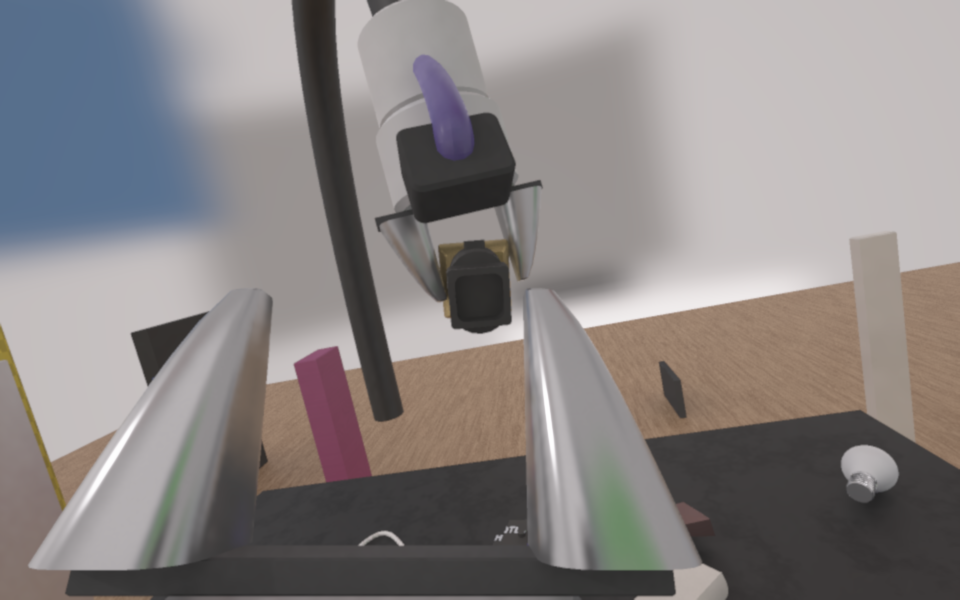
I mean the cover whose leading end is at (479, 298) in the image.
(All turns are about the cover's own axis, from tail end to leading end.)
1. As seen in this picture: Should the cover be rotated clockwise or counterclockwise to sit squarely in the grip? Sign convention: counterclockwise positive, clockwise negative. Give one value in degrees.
+8.1
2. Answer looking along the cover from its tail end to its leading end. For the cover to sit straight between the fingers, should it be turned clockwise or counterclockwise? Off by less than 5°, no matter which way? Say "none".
Clockwise
